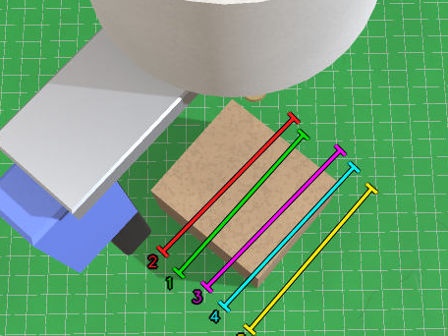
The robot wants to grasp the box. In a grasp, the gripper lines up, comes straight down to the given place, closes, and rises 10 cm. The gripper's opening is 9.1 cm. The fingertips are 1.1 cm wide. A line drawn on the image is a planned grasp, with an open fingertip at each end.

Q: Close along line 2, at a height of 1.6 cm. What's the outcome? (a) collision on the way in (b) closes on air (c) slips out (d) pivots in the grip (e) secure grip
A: e
